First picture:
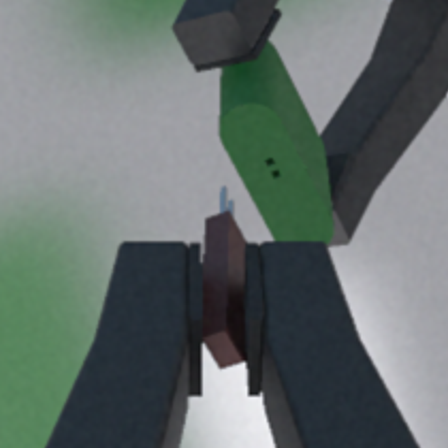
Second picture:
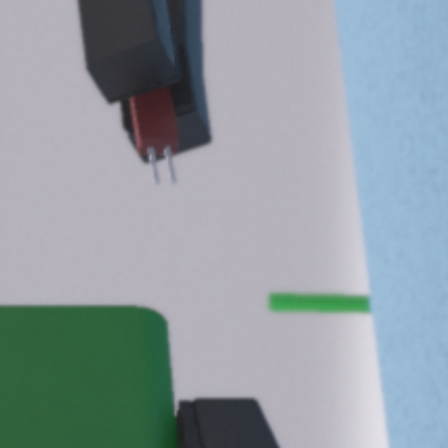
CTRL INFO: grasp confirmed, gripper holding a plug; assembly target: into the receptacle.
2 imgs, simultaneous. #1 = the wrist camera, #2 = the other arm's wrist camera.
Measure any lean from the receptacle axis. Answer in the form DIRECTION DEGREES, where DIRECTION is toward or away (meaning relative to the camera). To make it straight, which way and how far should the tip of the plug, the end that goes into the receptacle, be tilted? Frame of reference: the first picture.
away 4
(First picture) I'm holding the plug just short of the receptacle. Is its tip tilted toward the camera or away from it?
Toward the camera.
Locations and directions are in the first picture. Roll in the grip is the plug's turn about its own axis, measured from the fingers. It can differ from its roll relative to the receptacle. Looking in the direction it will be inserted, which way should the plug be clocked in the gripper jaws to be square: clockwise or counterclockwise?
Clockwise
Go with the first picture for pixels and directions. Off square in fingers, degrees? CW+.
-25°
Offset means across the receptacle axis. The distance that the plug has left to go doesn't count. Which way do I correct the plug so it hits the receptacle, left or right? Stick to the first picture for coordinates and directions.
right
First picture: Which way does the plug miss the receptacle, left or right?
left
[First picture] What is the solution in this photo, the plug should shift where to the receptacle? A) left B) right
B
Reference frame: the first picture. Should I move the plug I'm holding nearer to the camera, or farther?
I should move it farther.
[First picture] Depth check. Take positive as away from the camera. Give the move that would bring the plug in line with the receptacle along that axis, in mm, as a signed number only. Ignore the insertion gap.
+12.8
